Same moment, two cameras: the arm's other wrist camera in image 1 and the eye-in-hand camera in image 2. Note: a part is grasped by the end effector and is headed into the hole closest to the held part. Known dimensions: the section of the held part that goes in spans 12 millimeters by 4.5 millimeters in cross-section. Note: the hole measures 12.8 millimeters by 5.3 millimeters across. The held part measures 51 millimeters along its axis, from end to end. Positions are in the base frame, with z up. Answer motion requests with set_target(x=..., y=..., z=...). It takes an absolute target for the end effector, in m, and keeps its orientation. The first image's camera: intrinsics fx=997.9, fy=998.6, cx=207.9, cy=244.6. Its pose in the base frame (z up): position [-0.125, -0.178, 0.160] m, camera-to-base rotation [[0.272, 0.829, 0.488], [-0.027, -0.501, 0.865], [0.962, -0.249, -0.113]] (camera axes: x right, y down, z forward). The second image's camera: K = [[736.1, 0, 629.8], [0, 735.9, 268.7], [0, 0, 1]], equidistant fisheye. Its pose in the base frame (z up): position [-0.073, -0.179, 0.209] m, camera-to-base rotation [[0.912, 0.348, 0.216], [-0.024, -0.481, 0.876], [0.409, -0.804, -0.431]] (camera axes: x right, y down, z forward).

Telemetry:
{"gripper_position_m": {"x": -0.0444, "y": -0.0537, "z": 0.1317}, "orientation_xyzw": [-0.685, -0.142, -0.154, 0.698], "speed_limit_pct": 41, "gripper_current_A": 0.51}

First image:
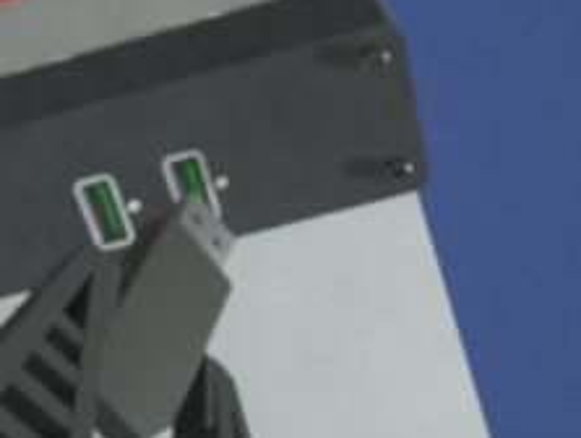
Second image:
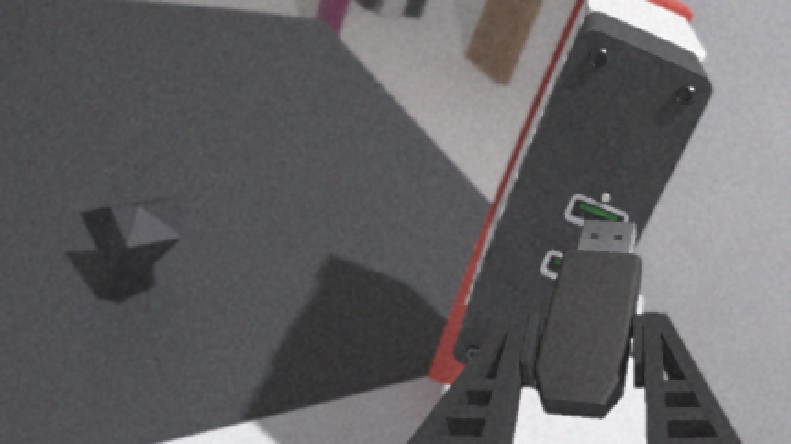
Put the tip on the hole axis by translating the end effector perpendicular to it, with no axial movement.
set_target(x=-0.0472, y=-0.0537, z=0.1300)
